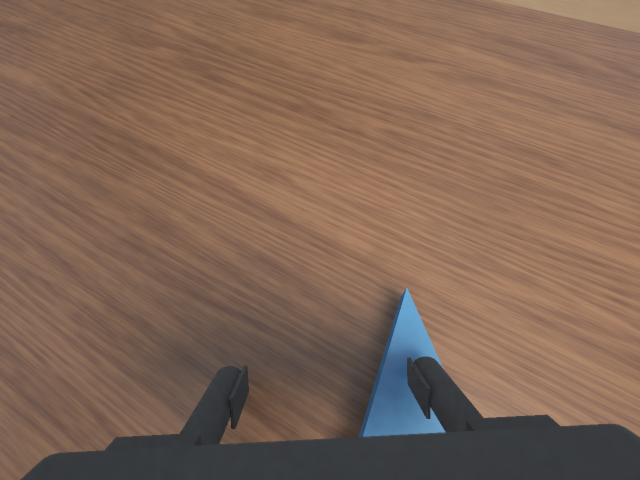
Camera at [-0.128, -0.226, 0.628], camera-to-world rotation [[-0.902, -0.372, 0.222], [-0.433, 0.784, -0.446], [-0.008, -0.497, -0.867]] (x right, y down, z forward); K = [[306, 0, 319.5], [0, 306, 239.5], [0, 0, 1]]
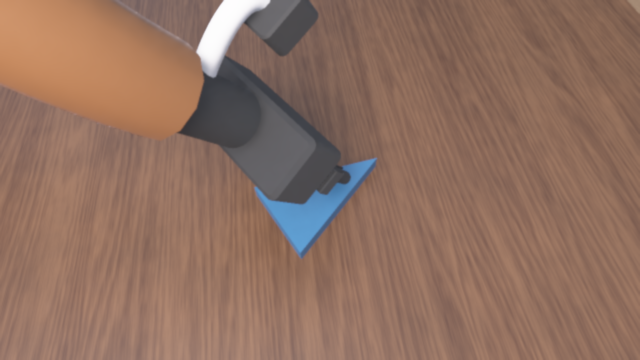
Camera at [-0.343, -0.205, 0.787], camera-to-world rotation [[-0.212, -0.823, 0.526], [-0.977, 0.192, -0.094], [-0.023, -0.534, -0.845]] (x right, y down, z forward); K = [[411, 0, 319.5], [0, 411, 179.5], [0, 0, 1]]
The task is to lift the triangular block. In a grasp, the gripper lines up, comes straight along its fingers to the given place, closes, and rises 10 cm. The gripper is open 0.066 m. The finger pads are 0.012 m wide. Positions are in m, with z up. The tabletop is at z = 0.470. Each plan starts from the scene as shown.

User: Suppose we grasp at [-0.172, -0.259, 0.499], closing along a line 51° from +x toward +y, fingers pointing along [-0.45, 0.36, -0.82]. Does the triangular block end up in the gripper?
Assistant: No

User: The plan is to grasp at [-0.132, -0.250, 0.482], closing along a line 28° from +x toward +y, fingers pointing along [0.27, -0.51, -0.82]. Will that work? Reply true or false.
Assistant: false
